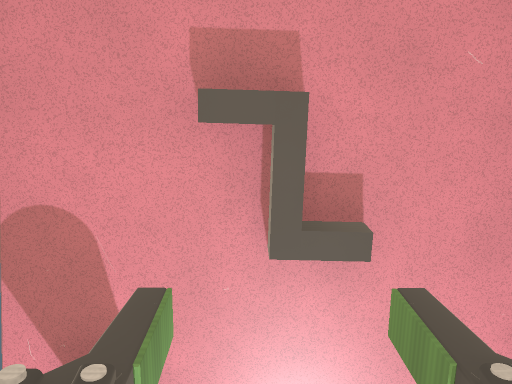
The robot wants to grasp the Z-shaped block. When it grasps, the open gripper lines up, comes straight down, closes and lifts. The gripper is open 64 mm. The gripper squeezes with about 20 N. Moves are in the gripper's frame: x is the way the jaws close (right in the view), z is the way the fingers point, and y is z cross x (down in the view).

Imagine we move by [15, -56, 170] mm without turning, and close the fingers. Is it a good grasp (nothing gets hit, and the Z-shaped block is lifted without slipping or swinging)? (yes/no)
no
